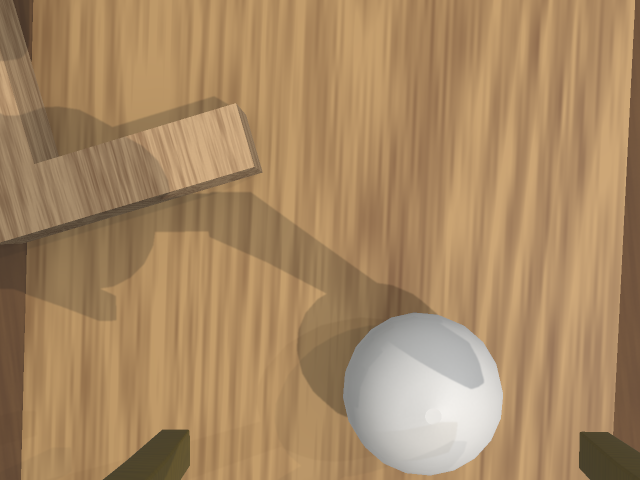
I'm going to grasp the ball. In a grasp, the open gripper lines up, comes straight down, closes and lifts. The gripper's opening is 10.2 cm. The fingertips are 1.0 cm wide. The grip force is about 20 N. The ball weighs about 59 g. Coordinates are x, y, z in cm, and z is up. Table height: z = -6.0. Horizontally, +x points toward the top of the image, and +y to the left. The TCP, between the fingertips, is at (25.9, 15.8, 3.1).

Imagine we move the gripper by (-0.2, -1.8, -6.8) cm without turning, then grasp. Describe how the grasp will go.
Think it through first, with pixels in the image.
Open fingertips: (282, 385) and (554, 386)
Their height above the table: 2.3 cm
Way in: clear.
The fingers overlap it by 3.4 cm from their tips.
Width at the pads: 5.7 cm
Once gripped, the pads press on it head-on.
Weight: about 59 g
Center of mass: (421, 391), 0.2 cm horizontally from the middle of where it's gripped
The pads can hold that.
Answer: It's held firmly, and lifts cleanly.

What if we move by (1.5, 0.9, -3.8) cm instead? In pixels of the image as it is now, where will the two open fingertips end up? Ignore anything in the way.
(193, 359) and (505, 359)

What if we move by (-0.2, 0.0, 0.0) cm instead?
(189, 454) and (579, 457)

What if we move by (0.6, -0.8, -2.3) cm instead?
(233, 402) and (574, 403)
